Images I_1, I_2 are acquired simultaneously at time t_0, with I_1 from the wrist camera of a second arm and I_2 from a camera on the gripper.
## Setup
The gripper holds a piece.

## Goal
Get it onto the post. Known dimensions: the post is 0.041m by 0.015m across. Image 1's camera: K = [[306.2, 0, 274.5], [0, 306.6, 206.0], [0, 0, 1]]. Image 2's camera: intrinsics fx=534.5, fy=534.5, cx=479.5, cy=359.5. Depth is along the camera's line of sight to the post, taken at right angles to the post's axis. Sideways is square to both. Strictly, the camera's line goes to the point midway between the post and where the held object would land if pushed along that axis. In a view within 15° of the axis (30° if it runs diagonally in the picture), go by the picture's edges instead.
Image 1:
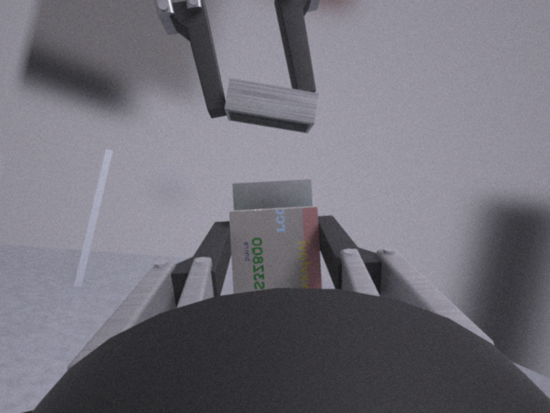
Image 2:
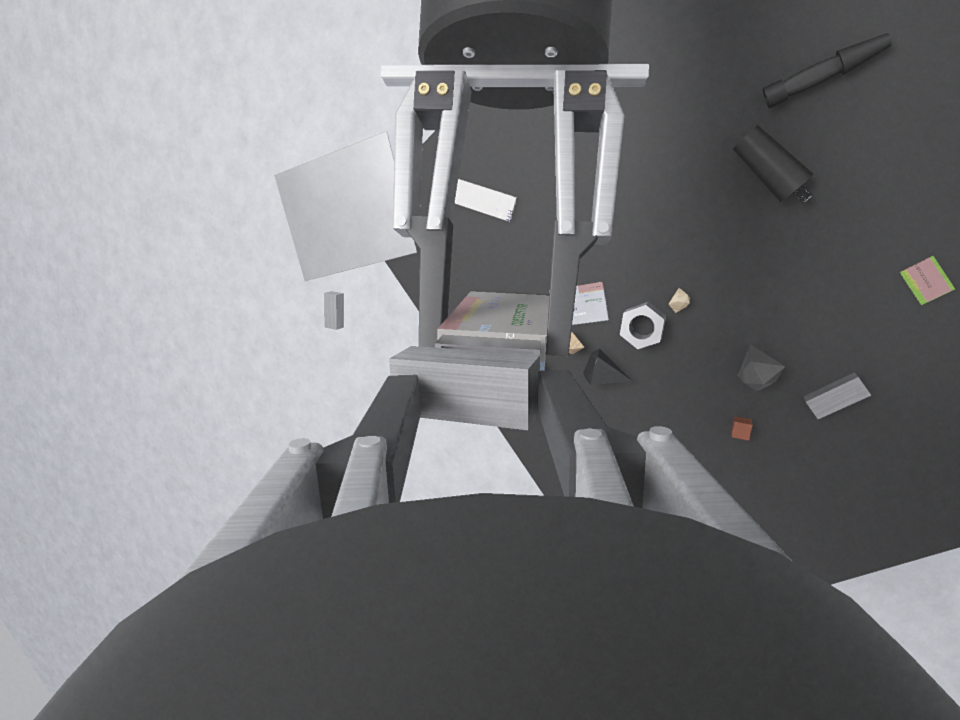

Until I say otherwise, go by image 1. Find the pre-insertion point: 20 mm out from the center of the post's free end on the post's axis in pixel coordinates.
(269, 146)
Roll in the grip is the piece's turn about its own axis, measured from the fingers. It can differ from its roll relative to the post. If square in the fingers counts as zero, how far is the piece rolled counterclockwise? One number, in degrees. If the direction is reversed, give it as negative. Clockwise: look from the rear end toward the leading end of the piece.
0
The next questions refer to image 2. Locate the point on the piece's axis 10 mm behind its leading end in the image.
(463, 387)
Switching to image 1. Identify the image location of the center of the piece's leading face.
(268, 122)
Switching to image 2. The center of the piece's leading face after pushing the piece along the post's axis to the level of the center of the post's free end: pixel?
(485, 351)
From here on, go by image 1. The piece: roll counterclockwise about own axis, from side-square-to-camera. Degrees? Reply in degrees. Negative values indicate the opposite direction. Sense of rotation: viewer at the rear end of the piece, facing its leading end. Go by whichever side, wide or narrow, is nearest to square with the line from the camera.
0
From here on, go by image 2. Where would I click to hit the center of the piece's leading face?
(474, 377)
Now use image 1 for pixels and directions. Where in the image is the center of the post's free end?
(271, 182)
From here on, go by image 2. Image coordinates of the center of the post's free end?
(486, 365)
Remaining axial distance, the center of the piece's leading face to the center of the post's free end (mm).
31.3 mm
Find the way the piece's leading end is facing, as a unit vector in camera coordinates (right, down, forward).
[0.33, -0.28, 0.90]
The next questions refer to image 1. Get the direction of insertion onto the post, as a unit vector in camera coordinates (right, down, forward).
[0.06, 1.00, -0.01]
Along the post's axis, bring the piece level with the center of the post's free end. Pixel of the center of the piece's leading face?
(272, 181)
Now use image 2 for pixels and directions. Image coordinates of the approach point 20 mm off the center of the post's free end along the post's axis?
(479, 382)
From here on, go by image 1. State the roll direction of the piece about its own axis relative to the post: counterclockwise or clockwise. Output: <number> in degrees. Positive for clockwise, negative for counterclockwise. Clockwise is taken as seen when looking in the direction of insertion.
-3
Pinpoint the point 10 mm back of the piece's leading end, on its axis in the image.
(271, 103)
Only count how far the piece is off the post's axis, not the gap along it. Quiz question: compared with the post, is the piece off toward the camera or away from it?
Toward it
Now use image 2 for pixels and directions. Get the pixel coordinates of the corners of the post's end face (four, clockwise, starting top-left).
(435, 343), (540, 349), (537, 386), (435, 379)
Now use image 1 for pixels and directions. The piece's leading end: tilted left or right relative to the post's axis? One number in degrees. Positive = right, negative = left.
-12
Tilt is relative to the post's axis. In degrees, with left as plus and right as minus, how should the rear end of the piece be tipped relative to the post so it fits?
+12°
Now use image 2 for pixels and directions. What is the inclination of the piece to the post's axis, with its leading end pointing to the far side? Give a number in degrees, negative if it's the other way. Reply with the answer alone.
-4
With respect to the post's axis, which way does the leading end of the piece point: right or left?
Right
